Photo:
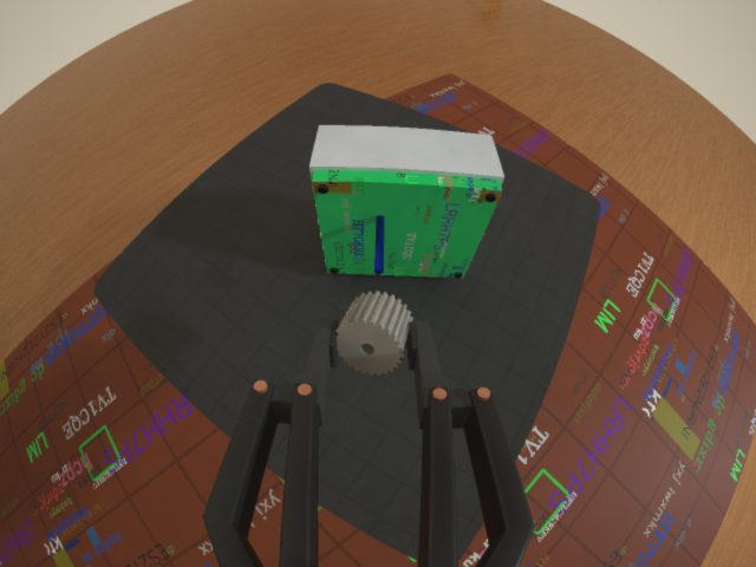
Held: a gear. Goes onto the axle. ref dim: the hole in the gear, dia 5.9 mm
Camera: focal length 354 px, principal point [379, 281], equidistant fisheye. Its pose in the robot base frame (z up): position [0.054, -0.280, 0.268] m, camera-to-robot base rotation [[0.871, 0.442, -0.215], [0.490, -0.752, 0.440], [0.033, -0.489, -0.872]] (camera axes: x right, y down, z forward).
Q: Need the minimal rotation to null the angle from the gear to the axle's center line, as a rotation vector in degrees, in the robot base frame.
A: [25, 13, 15]
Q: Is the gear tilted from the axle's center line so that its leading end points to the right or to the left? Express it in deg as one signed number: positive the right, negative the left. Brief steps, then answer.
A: Leading end at [380, 318]
20 mm back along its center line: [368, 348]
If it were straight, that would be at [380, 362]
The difference has a component of 12.1 px to the left
At about 2.47 px/mm, that's 12.1 / 2.47 = 4.9 mm
Its tail end leans asin(4.9 / 20) = 14° that way, so its leading end points to the right
So: 14
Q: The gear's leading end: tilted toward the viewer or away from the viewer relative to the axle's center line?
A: away
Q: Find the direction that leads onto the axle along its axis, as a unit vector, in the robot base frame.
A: [-0.47, 0.88, 0.00]
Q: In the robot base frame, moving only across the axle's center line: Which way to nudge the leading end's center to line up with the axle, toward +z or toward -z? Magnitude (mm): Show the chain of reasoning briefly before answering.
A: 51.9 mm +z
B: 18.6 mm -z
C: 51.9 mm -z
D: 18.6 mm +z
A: Move to the right ≈ -1.5 mm, along [0.88, 0.47, 0.02]
Move away from the viewer ≈ 18.6 mm, along [0.02, 0.01, -1.00]
z: -1.5 × 0.02 + 18.6 × -1.0 = -18.6 mm
So: B
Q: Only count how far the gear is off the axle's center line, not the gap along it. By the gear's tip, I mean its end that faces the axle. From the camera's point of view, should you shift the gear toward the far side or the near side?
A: The far side
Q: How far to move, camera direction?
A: 18.6 mm away from the camera.
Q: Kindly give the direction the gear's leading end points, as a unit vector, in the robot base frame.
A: [-0.17, 0.87, -0.47]
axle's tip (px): [378, 273]
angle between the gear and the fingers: 15°
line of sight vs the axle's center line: 59°
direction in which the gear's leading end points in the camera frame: [0.26, -0.50, 0.83]
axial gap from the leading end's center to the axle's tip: 34.3 mm
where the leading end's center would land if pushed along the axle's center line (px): [382, 253]
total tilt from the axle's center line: 32°
